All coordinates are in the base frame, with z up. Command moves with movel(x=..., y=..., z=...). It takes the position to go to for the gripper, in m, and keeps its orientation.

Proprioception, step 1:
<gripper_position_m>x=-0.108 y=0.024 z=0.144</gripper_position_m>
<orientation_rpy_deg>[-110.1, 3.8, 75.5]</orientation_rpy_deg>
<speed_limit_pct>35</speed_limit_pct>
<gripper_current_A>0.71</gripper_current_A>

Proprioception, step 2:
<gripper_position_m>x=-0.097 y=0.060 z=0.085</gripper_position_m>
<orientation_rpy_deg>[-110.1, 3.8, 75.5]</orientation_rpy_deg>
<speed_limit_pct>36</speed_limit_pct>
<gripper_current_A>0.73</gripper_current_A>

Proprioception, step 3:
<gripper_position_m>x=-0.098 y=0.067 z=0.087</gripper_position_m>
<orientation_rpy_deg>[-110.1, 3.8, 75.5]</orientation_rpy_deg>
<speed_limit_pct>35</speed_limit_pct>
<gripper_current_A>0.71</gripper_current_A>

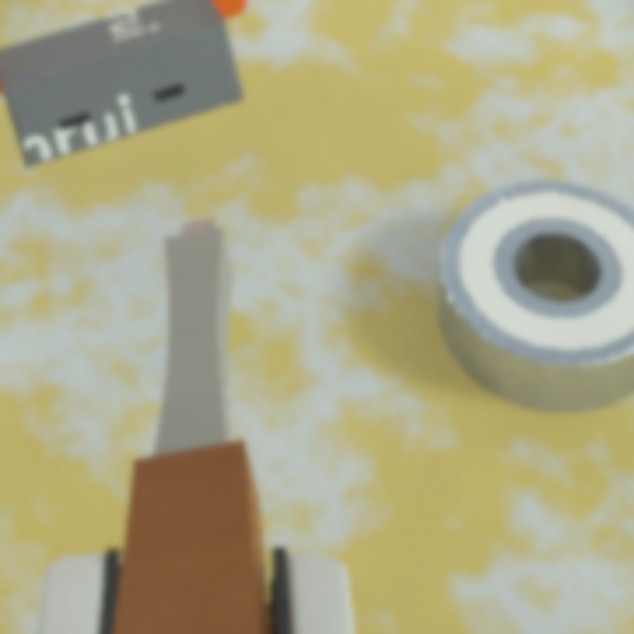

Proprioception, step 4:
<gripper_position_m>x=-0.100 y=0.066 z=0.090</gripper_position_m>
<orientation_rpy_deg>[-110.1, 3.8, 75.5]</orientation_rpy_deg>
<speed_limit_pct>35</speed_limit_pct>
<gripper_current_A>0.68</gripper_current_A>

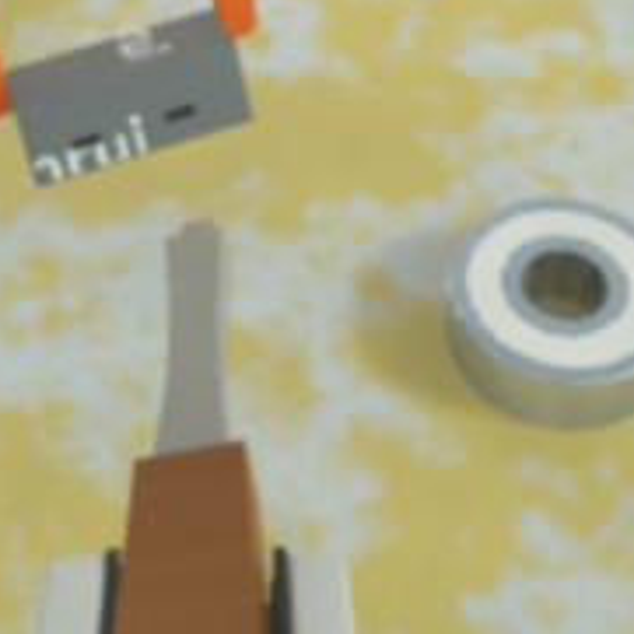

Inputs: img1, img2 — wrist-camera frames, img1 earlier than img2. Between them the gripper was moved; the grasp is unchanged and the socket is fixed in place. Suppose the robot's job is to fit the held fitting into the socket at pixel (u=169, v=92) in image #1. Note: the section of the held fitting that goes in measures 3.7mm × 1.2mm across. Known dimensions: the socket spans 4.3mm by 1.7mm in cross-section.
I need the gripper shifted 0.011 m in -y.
movel(x=-0.100, y=0.055, z=0.090)
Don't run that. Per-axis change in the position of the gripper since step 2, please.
x=-0.003 y=0.006 z=0.005
